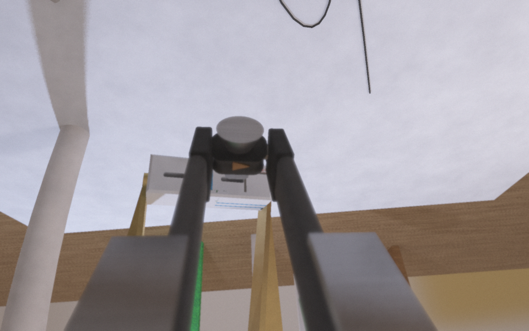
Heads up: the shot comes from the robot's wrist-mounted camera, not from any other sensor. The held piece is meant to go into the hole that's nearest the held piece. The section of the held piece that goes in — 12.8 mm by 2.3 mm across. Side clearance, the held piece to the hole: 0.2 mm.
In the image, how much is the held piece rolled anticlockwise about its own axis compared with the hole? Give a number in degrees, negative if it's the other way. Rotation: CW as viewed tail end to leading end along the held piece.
-1
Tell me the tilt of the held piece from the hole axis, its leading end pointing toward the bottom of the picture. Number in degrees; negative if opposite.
0
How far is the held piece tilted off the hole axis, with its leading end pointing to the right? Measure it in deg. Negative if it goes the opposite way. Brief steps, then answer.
Leading end at [236, 177]
50 mm back along its center line: [240, 130]
If it were straight, that would be at [265, 133]
The difference has a component of 24.5 px to the left
At about 2.41 px/mm, that's 24.5 / 2.41 = 10.2 mm
Its tail end leans asin(10.2 / 50) = 12° that way, so its leading end points to the right
So: +12
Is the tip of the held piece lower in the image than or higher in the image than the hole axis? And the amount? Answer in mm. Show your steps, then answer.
Leading end at [236, 177], hole at [232, 179]
Gap along the axis ≈ 6.9 mm
Pushed straight in, it lands at [233, 182]
Its miss has a component of 2.2 px toward the bottom of the picture
Scale that way ≈ 1.65 px/mm
Offset = 2.2 / 1.65 = 1.3 mm
So: Lower, 1.3 mm
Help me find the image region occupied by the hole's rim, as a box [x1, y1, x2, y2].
[220, 176, 243, 182]
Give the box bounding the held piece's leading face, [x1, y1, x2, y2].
[228, 176, 245, 179]
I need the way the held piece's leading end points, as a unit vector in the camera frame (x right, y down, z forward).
[-0.11, 0.41, 0.90]
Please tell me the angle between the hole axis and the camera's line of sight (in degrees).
25 deg
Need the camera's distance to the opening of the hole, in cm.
17.9 cm
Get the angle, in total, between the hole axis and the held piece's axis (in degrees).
12 deg
